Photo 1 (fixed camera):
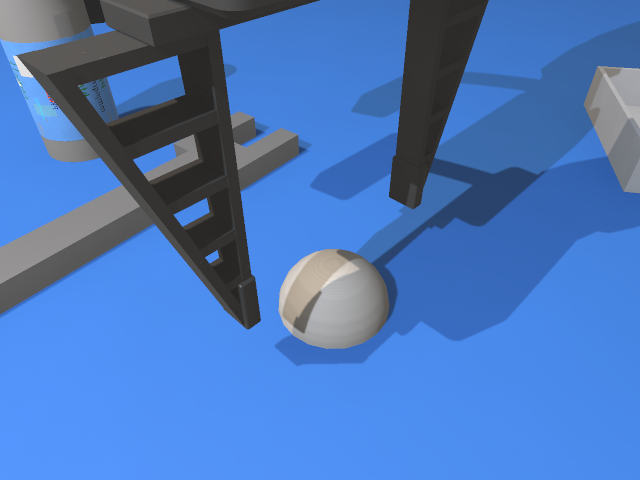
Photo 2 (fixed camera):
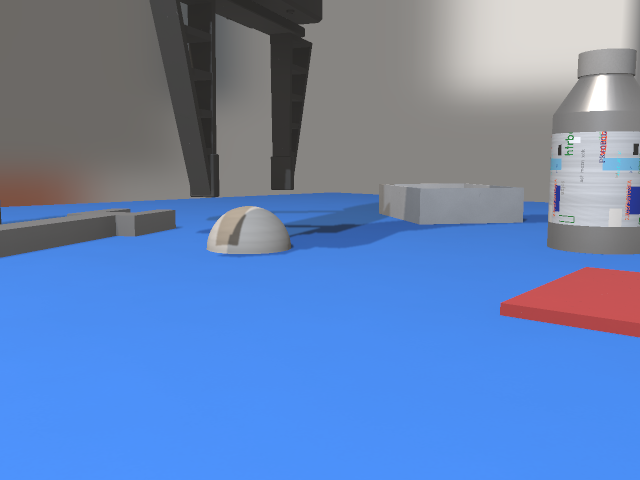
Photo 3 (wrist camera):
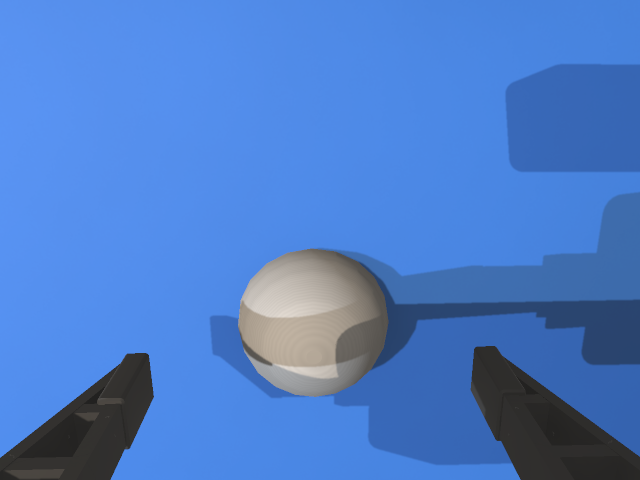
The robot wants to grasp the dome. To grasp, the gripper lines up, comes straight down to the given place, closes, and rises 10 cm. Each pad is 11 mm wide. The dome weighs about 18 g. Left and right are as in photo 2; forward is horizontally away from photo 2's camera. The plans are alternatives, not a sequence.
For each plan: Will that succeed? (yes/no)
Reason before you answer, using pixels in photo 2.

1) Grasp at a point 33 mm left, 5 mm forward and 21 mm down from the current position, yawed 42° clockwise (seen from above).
Open fingertips: (117, 230) and (263, 224)
Their height above the table: 12 mm
Way in: a finger hits the dome at (267, 224).
Answer: no

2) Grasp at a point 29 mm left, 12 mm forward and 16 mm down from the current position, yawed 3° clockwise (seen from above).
Open fingertips: (154, 225) and (240, 213)
Their height above the table: 16 mm
Way in: clear.
Between the pads: nothing. They close 8 mm to the side of it.
Answer: no
